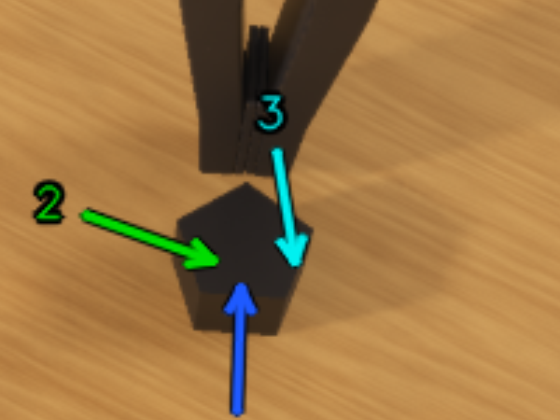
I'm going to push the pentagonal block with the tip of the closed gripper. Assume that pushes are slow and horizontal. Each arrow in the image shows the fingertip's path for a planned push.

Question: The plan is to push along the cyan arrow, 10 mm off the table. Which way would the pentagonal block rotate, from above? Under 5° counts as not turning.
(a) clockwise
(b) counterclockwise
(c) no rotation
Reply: a
